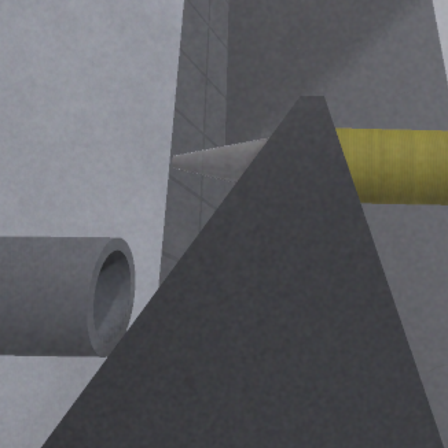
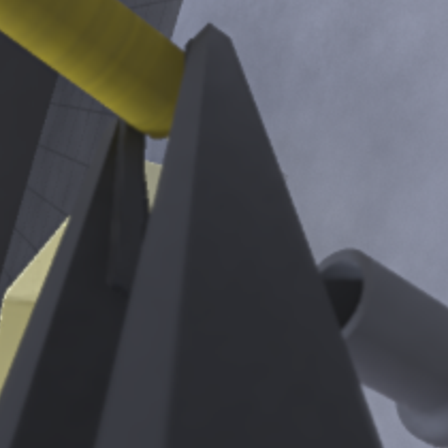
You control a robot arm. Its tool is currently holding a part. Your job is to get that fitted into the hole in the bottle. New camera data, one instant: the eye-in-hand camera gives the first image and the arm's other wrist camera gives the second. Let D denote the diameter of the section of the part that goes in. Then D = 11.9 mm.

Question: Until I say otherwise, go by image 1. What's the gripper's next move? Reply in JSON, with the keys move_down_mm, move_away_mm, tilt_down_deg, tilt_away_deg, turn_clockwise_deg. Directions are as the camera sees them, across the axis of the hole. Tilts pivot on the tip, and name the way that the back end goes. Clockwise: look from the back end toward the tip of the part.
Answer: {"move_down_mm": 21.7, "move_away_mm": -23.4, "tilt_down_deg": 0, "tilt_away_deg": -3, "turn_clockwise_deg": 0}
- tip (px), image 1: (173, 161)
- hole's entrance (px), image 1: (113, 295)
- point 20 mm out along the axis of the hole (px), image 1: (252, 297)
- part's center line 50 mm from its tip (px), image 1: (439, 167)
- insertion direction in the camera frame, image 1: [-1.00, -0.01, 0.02]
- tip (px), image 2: (282, 180)
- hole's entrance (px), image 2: (330, 300)
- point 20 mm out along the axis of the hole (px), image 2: (223, 237)
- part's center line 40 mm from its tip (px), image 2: (96, 42)
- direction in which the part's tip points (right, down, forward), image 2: [0.75, 0.56, 0.36]
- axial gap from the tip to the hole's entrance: 0.2 mm
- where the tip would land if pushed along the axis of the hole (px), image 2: (283, 180)
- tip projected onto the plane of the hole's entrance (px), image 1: (172, 161)
